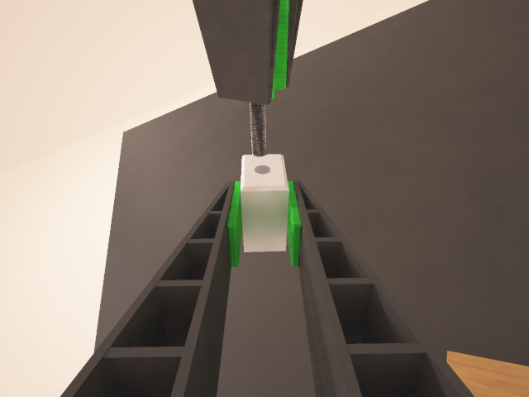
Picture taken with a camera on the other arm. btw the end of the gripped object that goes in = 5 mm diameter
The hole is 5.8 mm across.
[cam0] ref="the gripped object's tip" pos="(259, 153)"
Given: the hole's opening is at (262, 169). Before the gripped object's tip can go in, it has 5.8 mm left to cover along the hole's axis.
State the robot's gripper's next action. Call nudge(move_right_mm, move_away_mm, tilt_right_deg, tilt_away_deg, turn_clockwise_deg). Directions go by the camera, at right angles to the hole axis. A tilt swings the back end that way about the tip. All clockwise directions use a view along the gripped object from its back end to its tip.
nudge(1.1, -0.6, 1, -1, 0)
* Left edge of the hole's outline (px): (254, 169)
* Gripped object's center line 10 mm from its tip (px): (258, 126)
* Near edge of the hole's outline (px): (262, 174)
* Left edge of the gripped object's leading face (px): (252, 154)
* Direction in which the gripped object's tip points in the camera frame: [0.02, 0.81, 0.58]
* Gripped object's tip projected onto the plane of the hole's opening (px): (259, 168)
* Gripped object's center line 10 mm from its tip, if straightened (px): (258, 126)
